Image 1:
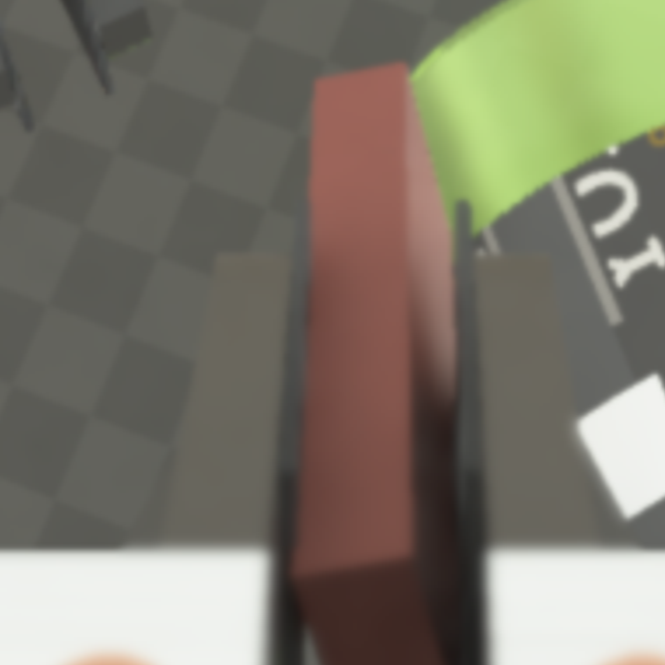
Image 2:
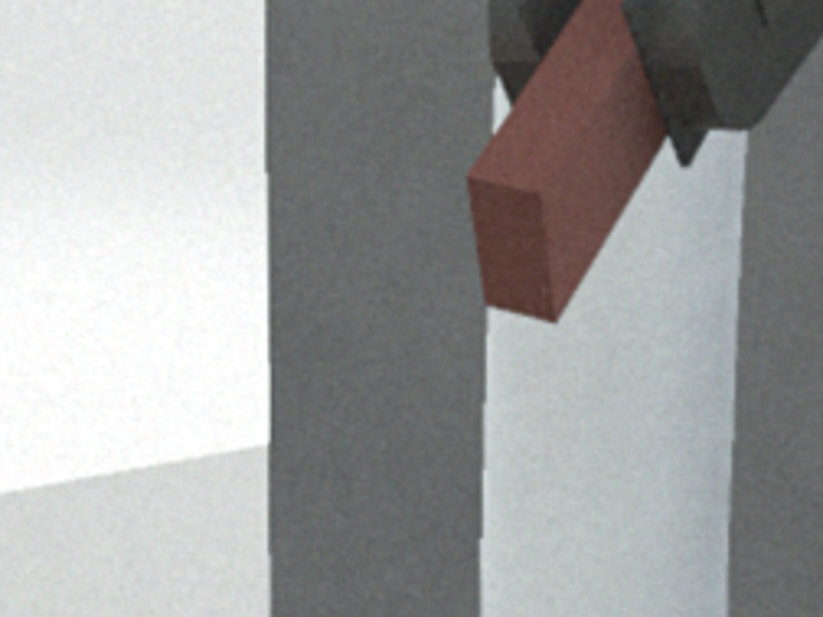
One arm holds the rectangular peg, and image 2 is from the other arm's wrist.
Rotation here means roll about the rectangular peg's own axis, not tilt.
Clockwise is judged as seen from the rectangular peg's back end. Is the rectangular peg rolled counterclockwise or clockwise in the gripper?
Counterclockwise

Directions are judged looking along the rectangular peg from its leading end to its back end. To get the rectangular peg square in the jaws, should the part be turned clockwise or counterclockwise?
Counterclockwise

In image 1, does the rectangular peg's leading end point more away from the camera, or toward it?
Away

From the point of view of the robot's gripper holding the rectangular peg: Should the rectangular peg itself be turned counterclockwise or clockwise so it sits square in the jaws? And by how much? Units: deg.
Clockwise, 13 deg

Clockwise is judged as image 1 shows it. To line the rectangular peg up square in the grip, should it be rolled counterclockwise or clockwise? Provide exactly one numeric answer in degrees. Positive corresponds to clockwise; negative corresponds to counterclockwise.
13
